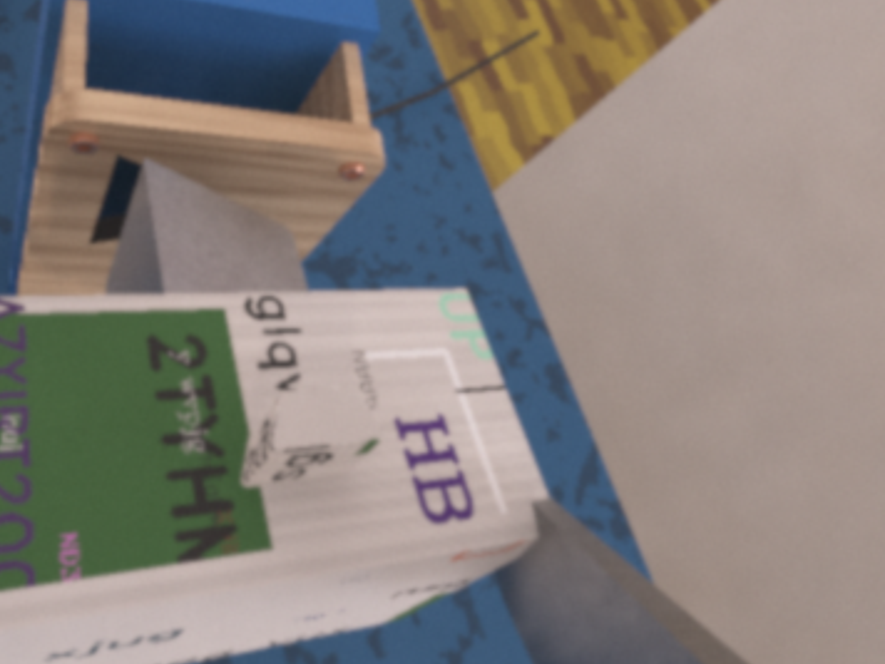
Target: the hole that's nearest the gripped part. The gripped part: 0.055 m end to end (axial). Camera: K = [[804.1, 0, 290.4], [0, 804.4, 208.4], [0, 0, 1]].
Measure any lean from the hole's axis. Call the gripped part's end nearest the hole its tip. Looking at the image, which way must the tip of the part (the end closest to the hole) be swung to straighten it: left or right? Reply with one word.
right

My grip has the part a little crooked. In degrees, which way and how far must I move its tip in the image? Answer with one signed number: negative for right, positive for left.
-7°

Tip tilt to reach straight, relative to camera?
9° toward the camera.

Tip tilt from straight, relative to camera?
9° away from the camera.

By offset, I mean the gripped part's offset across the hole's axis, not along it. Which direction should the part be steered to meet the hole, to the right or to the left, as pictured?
It should be steered to the left.

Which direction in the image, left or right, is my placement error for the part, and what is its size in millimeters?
Right, 3.6 mm

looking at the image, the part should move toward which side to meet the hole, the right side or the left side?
the left side

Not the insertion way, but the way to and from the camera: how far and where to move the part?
15.5 mm farther from the camera
